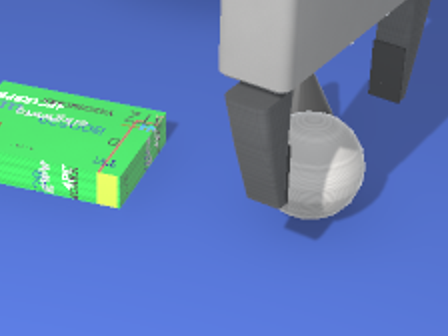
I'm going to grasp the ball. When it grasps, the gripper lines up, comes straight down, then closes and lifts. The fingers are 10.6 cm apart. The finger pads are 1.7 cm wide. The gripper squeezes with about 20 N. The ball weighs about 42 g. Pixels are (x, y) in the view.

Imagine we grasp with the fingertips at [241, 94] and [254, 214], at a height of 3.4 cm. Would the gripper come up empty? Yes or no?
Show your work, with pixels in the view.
Way in: clear.
The fingers overlap it by 0.5 cm from their tips.
They meet a corner or a slope.
That's too steep for friction to hold.
Answer: Yes
